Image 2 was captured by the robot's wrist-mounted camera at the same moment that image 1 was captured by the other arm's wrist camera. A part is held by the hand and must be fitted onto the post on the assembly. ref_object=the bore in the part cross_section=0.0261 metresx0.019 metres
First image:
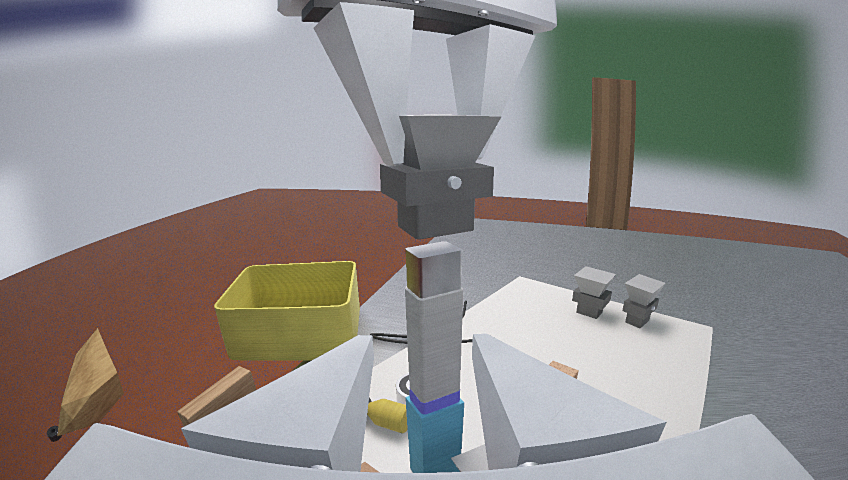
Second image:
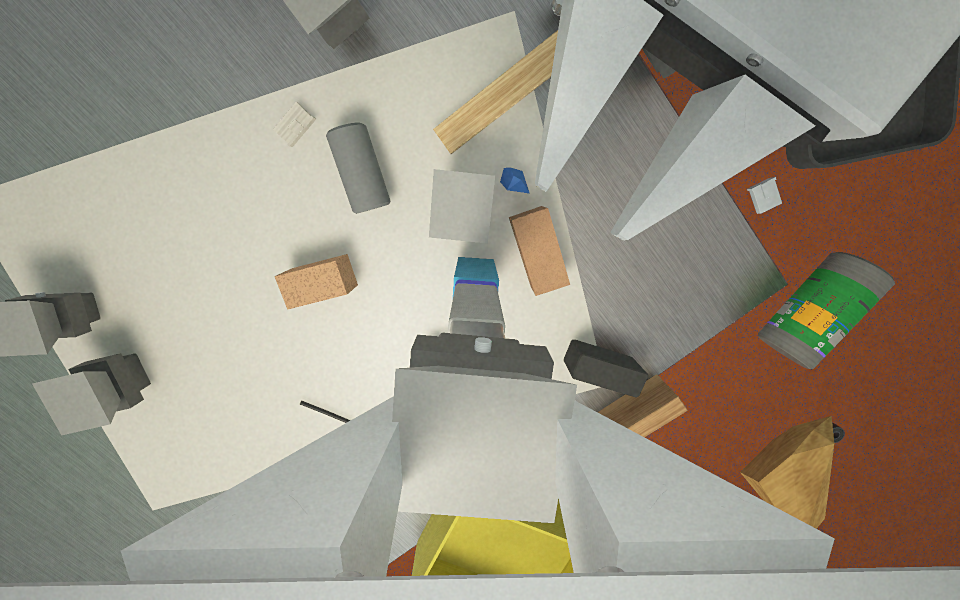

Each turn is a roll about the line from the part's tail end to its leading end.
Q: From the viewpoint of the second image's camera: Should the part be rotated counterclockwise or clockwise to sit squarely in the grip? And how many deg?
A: counterclockwise, 7°
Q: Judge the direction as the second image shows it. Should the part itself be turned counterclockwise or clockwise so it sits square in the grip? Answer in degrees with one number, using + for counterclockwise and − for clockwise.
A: 7
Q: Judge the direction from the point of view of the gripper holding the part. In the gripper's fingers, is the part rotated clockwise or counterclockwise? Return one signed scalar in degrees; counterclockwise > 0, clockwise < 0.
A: -7
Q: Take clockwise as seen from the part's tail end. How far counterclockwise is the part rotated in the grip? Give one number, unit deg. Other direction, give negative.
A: -7
